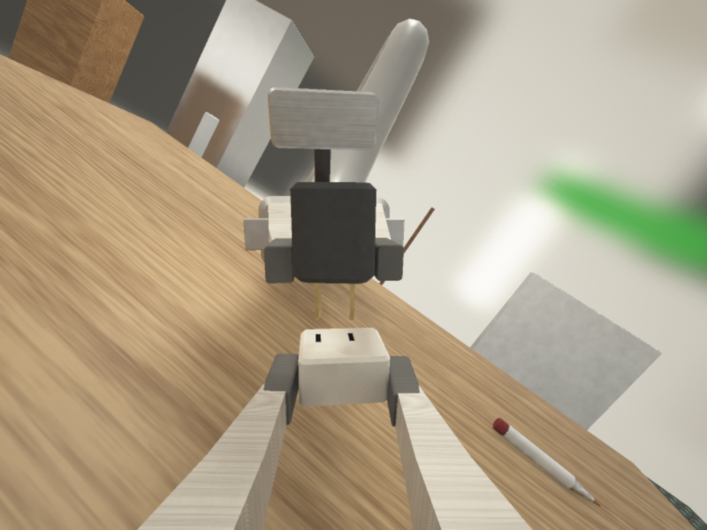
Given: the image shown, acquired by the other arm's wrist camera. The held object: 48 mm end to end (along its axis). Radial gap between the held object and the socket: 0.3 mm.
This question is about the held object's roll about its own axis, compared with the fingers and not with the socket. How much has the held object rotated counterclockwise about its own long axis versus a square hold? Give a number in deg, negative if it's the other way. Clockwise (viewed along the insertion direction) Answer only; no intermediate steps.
-9
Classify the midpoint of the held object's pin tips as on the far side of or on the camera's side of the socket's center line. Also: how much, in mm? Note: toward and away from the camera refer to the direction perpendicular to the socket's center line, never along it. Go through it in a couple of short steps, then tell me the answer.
Tip at [335, 316], socket at [334, 337]
Gap along the axis ≈ 9.3 mm
Pushed straight in, it lands at [334, 339]
Its miss has a component of 2.1 px towards the camera
Scale that way ≈ 1.19 px/mm
Offset = 2.1 / 1.19 = 1.8 mm
=> Camera's side, 1.8 mm
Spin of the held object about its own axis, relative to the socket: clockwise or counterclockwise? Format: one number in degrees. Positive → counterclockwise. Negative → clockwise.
-9
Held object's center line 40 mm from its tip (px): [334, 207]
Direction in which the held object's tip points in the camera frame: [-0.01, 0.98, 0.22]
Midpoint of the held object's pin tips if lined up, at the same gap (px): [335, 314]
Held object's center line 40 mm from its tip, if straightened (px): [336, 207]
